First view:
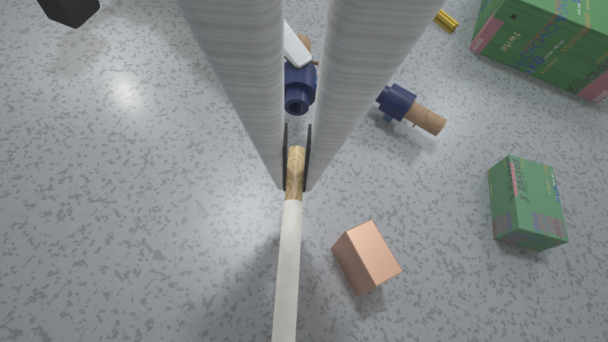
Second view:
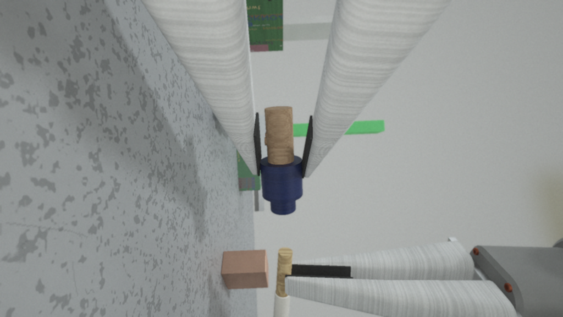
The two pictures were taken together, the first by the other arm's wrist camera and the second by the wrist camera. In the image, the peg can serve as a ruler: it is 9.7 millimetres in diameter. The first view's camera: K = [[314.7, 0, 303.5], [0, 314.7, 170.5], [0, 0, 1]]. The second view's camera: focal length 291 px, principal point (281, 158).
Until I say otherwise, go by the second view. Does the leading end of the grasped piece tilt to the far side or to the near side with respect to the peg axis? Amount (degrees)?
0 degrees
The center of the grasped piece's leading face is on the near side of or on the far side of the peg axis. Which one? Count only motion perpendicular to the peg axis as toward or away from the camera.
near side
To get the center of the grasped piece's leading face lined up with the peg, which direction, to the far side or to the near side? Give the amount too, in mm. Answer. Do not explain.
far side, 2 mm
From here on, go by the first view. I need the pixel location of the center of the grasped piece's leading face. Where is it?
(296, 108)
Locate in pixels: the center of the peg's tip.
(296, 149)
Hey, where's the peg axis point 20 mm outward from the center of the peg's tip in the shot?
(298, 121)
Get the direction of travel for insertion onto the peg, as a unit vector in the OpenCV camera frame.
[-0.05, 0.91, -0.41]
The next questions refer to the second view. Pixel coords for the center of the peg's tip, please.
(285, 251)
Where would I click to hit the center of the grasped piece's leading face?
(283, 209)
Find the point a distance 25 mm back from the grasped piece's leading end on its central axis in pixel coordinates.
(281, 171)
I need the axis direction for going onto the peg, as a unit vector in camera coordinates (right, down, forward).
[-0.06, 0.95, 0.30]
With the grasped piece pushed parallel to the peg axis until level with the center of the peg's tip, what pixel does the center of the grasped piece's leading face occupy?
(280, 253)
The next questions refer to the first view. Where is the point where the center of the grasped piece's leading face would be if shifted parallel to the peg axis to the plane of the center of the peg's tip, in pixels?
(293, 151)
